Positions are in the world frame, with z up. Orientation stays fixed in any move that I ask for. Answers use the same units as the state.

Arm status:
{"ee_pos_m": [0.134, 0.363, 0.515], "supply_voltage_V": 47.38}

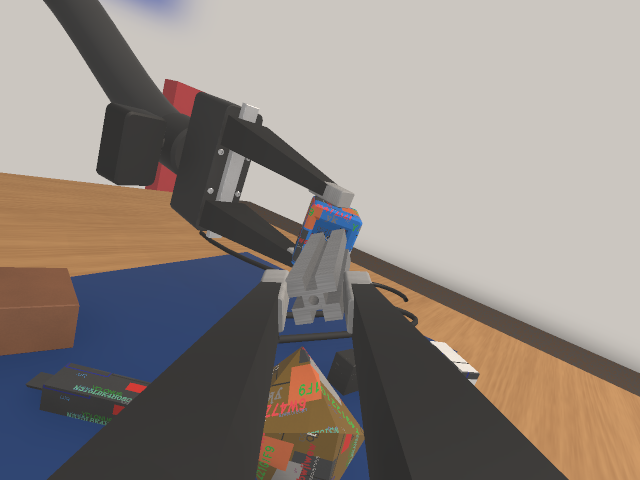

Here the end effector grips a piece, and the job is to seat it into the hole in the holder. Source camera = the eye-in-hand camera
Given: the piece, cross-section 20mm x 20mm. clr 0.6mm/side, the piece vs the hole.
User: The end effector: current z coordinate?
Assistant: 0.515
